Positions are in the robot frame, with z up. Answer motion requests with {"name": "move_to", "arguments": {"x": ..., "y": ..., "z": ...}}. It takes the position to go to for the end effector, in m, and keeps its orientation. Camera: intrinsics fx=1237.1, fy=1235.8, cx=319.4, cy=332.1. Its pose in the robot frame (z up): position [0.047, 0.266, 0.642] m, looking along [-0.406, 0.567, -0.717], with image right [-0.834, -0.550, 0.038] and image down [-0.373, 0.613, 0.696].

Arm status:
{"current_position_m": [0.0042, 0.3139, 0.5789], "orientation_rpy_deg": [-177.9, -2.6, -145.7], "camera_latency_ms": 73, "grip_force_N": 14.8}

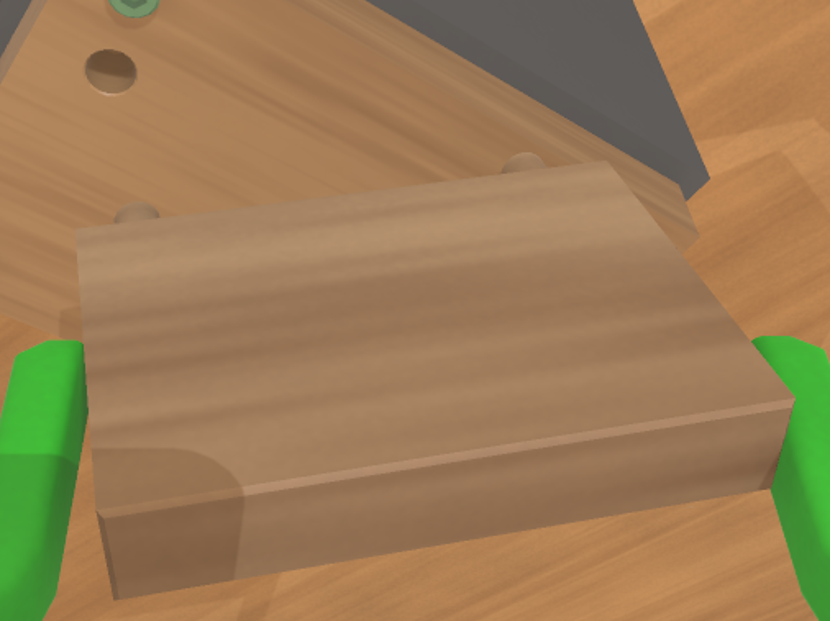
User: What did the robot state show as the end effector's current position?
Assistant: [0.0042, 0.3139, 0.5789]
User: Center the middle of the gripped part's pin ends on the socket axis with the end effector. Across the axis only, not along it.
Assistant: {"name": "move_to", "arguments": {"x": 0.0078, "y": 0.3165, "z": 0.5789}}
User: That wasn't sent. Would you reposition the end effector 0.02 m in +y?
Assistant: {"name": "move_to", "arguments": {"x": 0.0042, "y": 0.3339, "z": 0.5789}}
